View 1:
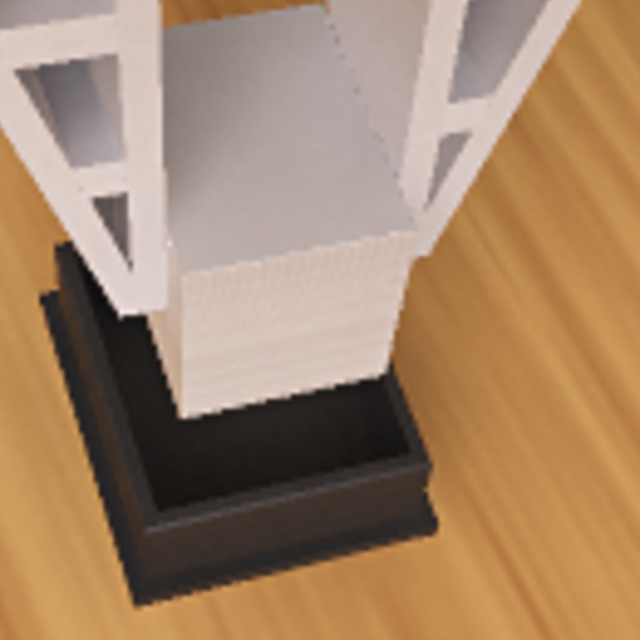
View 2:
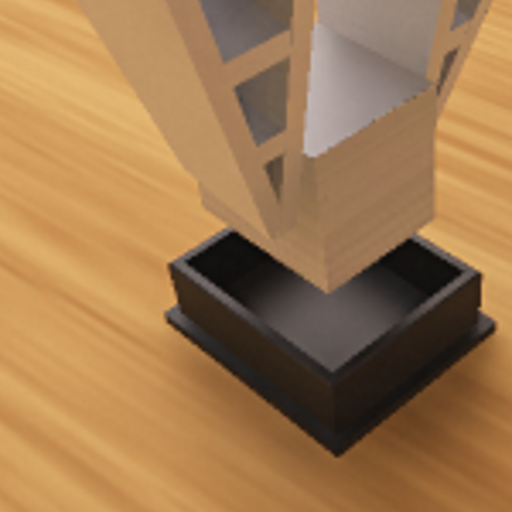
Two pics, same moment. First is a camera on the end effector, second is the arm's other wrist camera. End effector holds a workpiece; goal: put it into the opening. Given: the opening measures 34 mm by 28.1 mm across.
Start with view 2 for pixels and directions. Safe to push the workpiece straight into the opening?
Yes. It's lined up and straight, so push it straight in.
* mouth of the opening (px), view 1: (240, 351)
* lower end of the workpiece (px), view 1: (244, 287)
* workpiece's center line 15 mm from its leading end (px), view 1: (252, 183)
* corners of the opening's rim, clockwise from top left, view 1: (73, 252), (314, 207), (412, 453), (157, 512)
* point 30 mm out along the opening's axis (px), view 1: (255, 147)
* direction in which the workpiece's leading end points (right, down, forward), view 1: [-0.11, 0.38, 0.92]
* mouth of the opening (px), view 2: (322, 267)
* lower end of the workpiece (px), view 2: (317, 214)
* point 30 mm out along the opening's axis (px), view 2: (302, 90)
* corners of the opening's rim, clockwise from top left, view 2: (183, 262), (314, 178), (465, 271), (332, 372)
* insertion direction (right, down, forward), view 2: [0.04, 0.59, 0.81]
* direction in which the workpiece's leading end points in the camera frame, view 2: [0.04, 0.59, 0.81]
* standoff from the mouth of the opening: 0.0103 m
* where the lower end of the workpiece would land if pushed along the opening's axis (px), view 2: (323, 268)
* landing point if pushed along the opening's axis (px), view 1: (239, 348)
